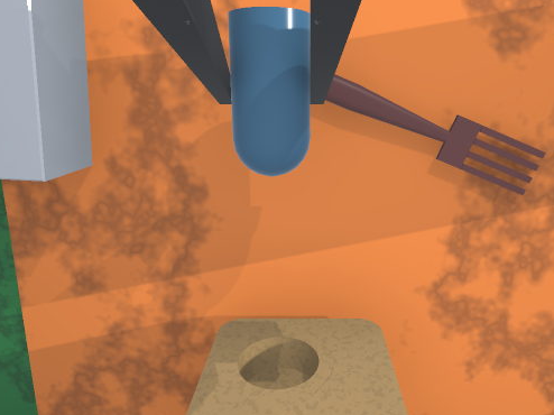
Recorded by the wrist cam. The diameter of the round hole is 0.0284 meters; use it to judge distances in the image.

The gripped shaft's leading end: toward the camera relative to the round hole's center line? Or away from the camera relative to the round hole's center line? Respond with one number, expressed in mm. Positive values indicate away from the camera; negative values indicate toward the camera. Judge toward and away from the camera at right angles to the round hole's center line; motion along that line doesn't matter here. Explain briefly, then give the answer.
Tip at [272, 174], round hole at [278, 360]
Gap along the axis ≈ 66.5 mm
Pushed straight in, it lands at [276, 362]
Its miss has a component of 2.0 px toward the camera
Scale that way ≈ 1.85 px/mm
Offset = 2.0 / 1.85 = 1.1 mm
Answer: -1.1
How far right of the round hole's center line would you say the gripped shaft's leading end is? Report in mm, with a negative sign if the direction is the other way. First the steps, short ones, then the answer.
Tip at [272, 174], round hole at [278, 360]
Gap along the axis ≈ 66.5 mm
Pushed straight in, it lands at [276, 362]
Its miss has a component of 2.4 px left
Scale that way ≈ 2.89 px/mm
Offset = 2.4 / 2.89 = 0.8 mm
Answer: -0.8
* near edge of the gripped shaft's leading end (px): [272, 176]
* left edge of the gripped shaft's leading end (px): [265, 175]
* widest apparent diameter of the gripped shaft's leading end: 15 px
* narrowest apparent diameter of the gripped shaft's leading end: 3 px
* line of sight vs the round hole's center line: 54 deg
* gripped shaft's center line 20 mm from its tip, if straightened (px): [271, 110]
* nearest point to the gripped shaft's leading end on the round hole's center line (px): [275, 174]
